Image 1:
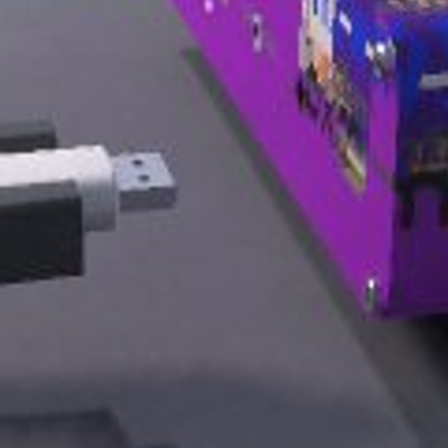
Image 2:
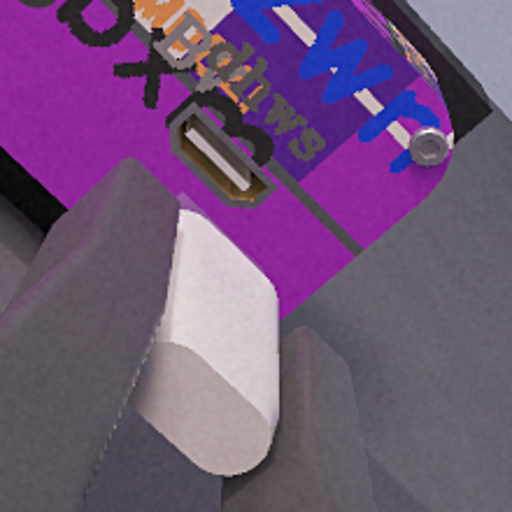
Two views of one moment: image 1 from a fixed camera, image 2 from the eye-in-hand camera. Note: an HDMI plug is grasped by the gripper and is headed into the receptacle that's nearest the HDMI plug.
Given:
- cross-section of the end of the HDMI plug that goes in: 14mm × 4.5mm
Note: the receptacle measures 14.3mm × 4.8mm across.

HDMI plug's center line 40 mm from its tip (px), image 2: [197, 406]
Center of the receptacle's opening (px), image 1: [351, 164]

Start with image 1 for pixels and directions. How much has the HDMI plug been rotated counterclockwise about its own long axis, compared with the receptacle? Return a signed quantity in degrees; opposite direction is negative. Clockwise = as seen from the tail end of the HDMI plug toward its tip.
0.0
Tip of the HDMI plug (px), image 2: [210, 243]
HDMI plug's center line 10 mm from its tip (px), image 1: [104, 188]
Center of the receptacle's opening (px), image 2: [218, 162]
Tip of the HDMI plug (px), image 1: [168, 182]
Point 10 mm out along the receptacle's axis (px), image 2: [215, 188]
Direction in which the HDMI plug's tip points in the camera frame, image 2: [-0.01, -0.43, 0.90]
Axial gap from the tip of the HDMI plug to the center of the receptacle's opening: 28.6 mm
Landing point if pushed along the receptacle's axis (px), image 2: [217, 161]
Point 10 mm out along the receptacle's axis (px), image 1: [287, 170]
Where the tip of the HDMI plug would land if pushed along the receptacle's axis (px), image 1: [351, 164]
